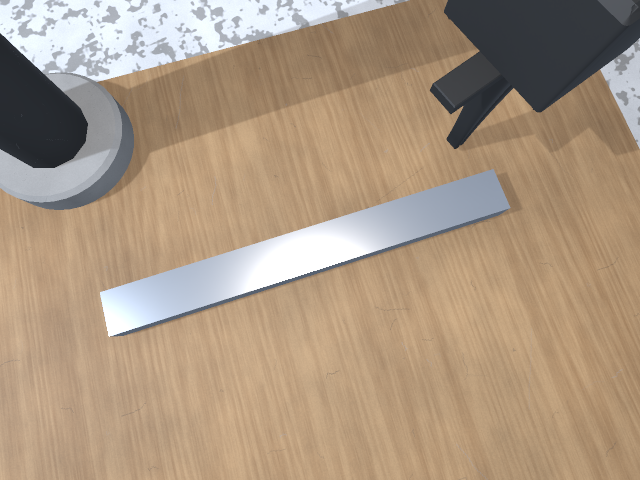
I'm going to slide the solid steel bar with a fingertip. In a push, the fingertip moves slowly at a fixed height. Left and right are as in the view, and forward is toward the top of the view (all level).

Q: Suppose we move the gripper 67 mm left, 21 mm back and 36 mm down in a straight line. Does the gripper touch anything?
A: Yes
